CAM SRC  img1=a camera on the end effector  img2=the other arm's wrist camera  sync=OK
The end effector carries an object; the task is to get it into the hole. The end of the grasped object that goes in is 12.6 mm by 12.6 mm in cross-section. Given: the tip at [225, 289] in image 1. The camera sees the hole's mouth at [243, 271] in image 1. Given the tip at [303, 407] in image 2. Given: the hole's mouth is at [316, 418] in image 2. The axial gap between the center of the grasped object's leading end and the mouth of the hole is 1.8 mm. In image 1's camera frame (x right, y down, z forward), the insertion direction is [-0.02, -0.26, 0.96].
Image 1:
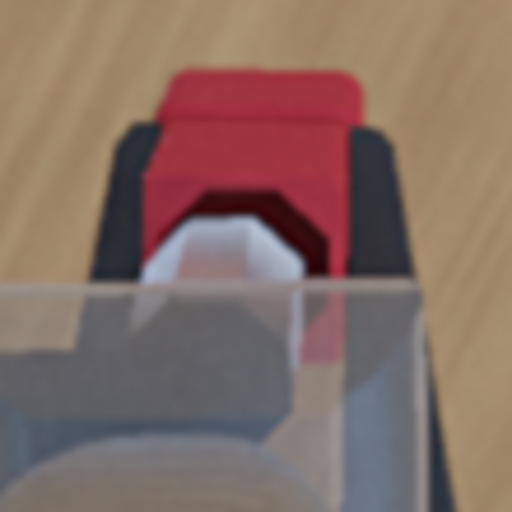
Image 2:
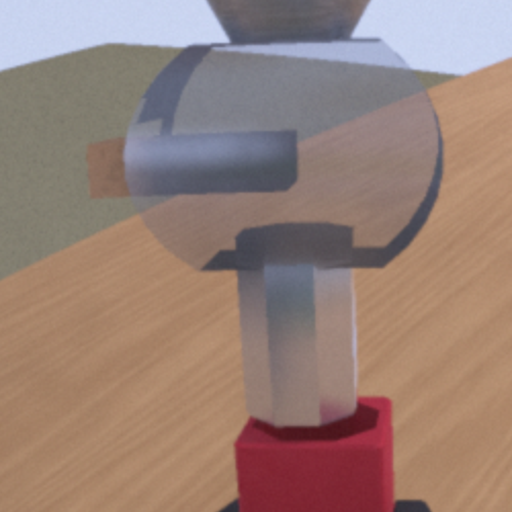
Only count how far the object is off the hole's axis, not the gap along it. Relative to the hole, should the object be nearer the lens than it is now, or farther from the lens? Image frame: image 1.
Nearer

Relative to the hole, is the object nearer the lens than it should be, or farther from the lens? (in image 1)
Farther

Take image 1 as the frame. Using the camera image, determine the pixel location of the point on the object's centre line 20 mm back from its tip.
[207, 378]

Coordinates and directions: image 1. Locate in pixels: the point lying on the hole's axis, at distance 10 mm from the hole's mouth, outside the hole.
[235, 309]

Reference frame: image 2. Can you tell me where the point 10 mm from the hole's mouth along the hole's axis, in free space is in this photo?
[313, 337]

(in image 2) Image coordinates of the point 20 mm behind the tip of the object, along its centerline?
[295, 237]

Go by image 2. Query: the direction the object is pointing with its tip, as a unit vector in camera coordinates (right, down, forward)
[0.00, 0.96, 0.28]

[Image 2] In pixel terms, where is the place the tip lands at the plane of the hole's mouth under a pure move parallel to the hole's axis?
[304, 421]

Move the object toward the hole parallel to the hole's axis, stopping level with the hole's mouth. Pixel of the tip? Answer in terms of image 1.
[227, 282]

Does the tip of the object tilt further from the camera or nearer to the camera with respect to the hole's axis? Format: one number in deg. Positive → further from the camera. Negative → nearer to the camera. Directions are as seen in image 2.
1.2
